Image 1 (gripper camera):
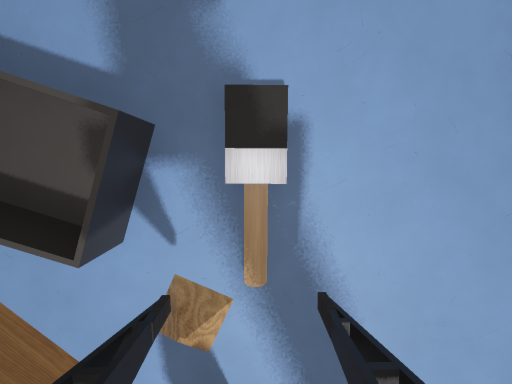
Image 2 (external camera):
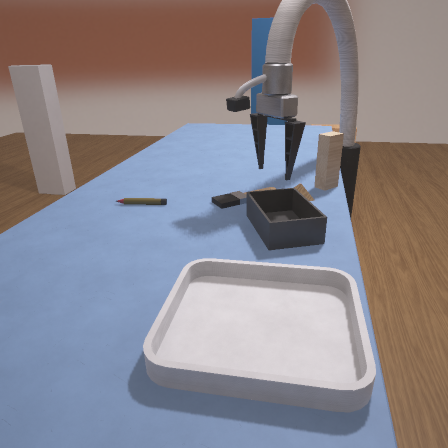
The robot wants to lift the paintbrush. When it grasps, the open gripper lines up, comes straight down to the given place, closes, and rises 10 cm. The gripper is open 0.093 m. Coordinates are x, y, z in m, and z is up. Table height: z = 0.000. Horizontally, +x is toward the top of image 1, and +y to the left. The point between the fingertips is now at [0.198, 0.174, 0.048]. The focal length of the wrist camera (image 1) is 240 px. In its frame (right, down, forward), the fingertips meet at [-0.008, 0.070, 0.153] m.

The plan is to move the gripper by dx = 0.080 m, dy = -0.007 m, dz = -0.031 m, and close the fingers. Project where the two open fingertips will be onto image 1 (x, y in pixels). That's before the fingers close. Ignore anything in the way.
[191, 174] and [319, 171]

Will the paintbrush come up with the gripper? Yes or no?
No
